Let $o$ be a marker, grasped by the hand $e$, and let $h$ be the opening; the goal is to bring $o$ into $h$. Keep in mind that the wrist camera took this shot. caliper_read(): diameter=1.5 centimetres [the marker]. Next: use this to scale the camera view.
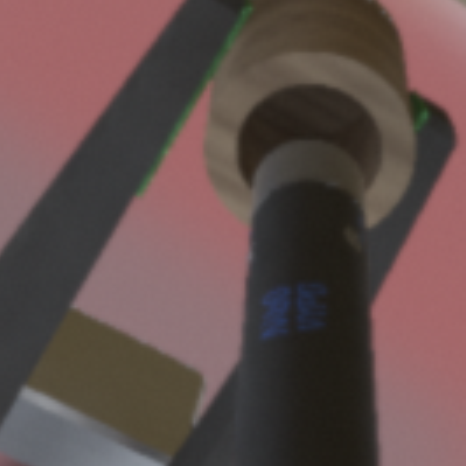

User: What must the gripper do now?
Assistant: It's lined up and straight, so slide it straight in.
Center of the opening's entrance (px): [309, 152]
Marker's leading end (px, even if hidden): [308, 187]
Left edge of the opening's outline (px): [235, 151]
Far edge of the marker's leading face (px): [308, 229]
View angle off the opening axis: 26°
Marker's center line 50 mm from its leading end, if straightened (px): [306, 404]
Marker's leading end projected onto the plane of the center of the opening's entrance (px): [309, 152]
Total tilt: 0°
